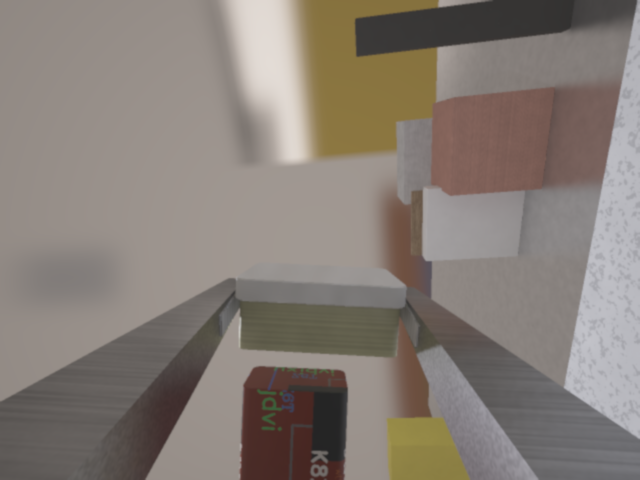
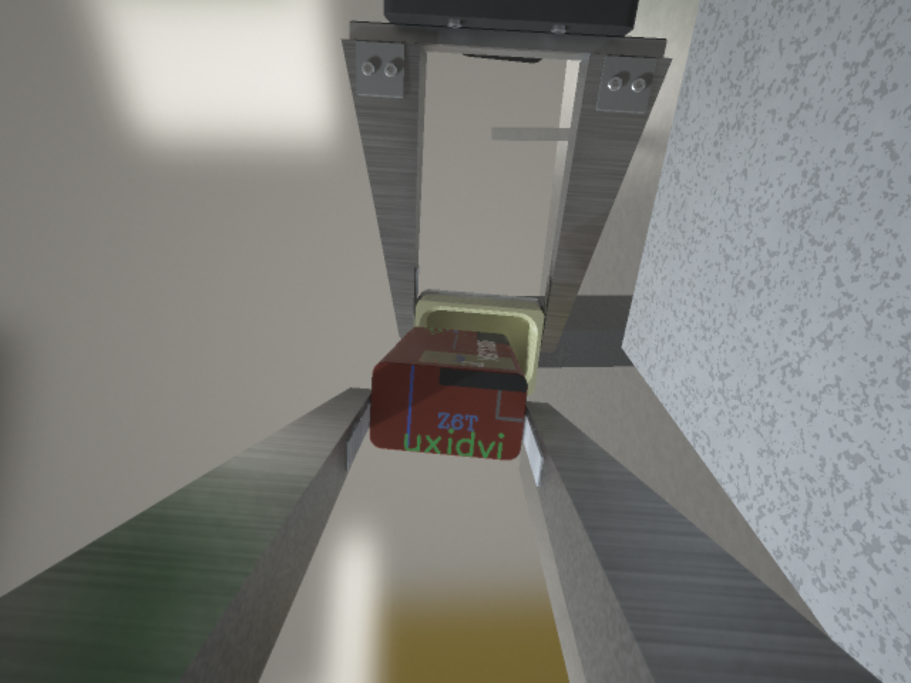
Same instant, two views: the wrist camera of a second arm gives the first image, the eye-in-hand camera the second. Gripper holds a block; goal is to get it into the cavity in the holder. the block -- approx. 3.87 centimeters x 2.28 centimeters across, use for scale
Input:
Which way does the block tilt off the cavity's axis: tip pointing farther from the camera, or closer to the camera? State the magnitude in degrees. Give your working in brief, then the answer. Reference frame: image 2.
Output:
Tip at (456, 359)
50 mm back along its center line: (450, 393)
If it were straight, that would be at (447, 408)
The difference has a component of 15.0 px closer to the camera
At about 3.25 px/mm, that's 15.0 / 3.25 = 4.6 mm
Its back end leans asin(4.6 / 50) = 5° that way, so its tip points farther from the camera
So: 5 deg farther
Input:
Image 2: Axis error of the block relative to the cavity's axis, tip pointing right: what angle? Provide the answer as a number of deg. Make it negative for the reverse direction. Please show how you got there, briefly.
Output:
Tip at (456, 359)
50 mm back along its center line: (450, 393)
If it were straight, that would be at (447, 408)
The difference has a component of 1.2 px right
At about 3.48 px/mm, that's 1.2 / 3.48 = 0.3 mm
Its back end leans asin(0.3 / 50) = 0° that way
So: 0
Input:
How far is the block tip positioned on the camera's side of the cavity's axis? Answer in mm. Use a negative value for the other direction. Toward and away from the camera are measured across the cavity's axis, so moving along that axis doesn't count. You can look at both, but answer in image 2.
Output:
0.0
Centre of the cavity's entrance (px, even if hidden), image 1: (318, 333)
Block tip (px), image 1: (297, 377)
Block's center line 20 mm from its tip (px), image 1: (295, 429)
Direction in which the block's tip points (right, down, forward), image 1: [0.04, -1.00, 0.00]
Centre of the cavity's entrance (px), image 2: (476, 349)
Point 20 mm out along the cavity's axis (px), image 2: (475, 362)
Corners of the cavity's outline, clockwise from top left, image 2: (424, 309), (534, 318), (526, 387), (420, 377)
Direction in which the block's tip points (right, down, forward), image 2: [0.05, -0.18, 0.98]
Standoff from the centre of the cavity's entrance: 18.0 mm
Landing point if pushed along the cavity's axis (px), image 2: (459, 346)
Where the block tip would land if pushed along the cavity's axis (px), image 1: (299, 333)
